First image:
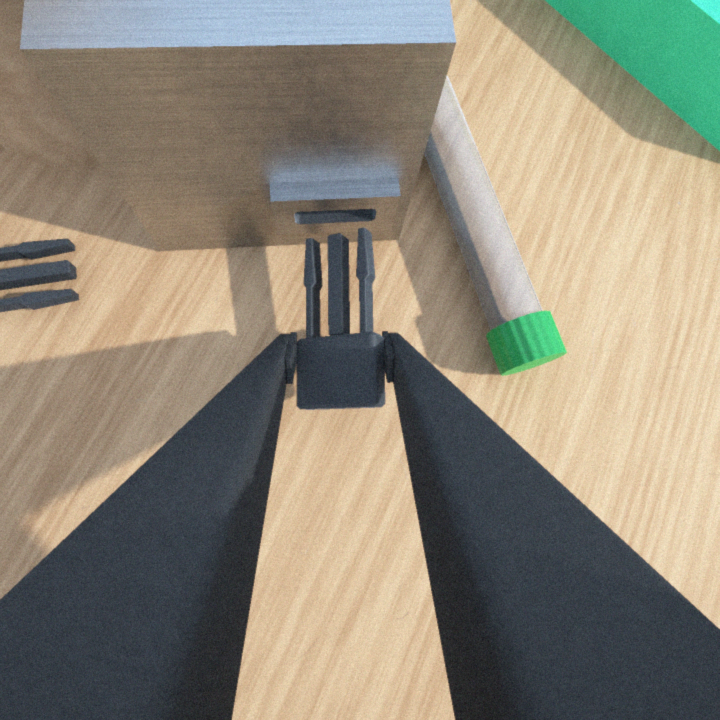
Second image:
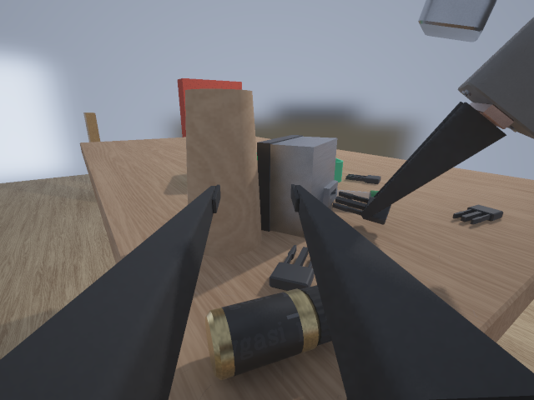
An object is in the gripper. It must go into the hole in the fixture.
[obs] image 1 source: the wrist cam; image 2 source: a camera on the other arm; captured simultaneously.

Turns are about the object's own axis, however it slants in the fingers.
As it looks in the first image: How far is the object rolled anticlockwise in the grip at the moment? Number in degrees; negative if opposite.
27
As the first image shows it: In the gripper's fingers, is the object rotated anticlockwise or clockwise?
anticlockwise
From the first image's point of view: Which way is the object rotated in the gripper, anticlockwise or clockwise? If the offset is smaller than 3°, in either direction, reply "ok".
anticlockwise
